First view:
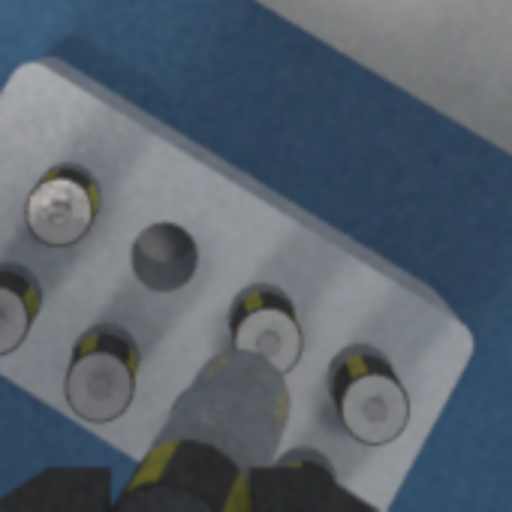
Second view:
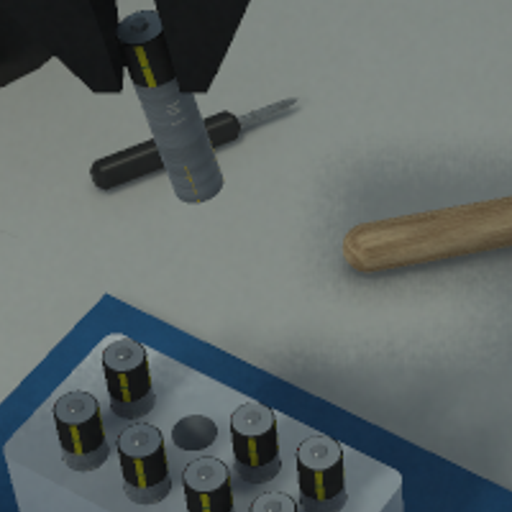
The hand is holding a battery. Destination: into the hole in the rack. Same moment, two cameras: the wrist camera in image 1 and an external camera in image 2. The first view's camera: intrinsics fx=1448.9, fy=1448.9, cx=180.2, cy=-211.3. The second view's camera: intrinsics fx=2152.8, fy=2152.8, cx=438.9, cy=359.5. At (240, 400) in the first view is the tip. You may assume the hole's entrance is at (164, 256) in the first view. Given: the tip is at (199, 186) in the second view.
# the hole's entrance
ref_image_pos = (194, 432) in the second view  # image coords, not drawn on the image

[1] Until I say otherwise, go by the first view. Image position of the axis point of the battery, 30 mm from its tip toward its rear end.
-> (194, 494)

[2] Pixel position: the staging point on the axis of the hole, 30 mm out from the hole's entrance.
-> (162, 293)

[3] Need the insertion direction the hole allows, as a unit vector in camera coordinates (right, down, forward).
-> [0.00, 0.15, 0.99]

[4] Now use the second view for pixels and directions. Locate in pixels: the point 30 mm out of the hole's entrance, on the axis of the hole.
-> (182, 351)

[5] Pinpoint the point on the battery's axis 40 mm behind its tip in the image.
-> (146, 42)

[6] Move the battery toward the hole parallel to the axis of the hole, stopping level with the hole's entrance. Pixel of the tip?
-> (231, 434)

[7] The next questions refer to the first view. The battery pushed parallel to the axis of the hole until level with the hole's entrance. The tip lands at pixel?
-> (219, 259)

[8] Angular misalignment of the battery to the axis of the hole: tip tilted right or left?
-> Right

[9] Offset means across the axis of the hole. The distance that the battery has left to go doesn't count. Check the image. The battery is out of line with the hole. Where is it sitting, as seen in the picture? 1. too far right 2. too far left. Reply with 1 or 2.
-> 1

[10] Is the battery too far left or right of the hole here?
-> right

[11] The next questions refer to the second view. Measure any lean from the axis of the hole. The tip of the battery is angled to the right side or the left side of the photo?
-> It is angled to the right side.

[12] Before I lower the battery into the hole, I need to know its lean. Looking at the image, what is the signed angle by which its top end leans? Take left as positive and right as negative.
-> 9.5°
